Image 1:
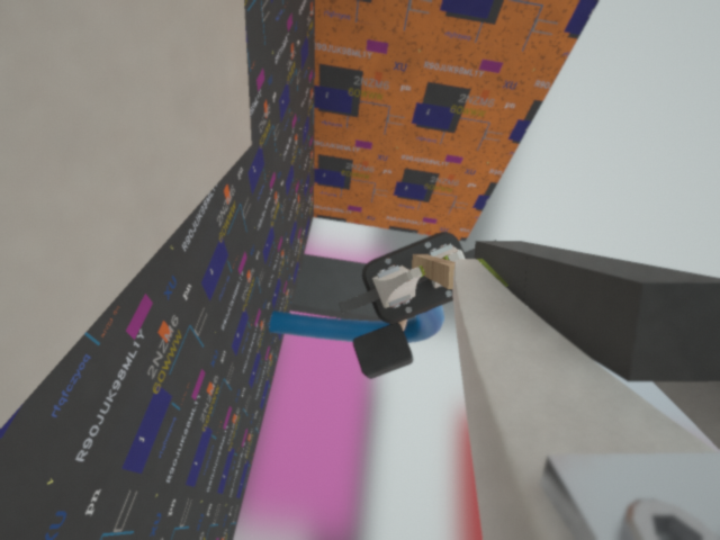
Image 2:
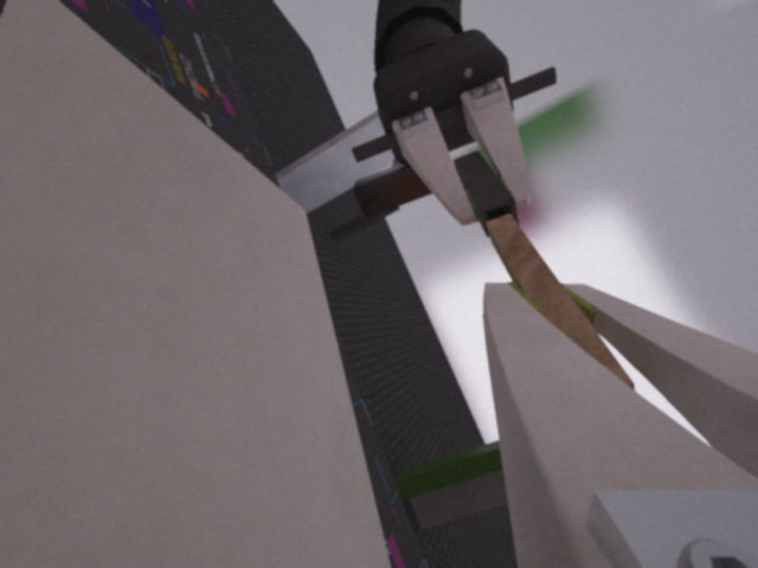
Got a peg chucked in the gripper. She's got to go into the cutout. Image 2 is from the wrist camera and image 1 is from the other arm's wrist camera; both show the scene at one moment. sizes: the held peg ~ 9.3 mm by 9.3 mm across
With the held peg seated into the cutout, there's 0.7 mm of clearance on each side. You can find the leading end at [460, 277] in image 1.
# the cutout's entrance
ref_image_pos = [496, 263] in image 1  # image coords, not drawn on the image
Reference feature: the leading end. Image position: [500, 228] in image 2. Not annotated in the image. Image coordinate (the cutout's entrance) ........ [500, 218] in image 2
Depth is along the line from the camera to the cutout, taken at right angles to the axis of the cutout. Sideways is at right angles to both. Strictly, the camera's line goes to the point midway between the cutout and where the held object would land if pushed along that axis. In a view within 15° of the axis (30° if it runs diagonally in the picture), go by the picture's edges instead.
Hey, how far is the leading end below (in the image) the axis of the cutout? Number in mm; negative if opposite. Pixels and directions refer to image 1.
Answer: 11

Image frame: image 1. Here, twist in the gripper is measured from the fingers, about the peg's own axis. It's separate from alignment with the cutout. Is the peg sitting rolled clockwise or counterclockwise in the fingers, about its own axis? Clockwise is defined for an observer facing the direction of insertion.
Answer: counterclockwise

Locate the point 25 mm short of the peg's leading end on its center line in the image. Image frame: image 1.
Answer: [444, 271]

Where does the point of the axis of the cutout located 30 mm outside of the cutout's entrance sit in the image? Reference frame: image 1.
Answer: [467, 252]

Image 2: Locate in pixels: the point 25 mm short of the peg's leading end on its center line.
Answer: [519, 259]

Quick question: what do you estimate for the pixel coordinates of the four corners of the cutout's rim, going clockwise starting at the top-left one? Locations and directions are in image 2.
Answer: [485, 212], [509, 203], [514, 224], [490, 232]

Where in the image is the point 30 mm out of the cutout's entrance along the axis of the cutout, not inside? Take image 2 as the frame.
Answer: [521, 252]

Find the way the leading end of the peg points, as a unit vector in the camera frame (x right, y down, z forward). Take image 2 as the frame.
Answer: [0.02, -0.53, 0.85]

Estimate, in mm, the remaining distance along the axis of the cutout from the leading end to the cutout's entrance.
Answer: 24 mm

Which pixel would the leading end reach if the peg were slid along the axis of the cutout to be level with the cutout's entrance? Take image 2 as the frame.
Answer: [485, 203]

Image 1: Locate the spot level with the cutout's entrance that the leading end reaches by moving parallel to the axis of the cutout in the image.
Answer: [481, 291]

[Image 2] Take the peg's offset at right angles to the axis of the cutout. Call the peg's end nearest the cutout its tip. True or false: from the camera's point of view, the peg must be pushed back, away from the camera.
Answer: True
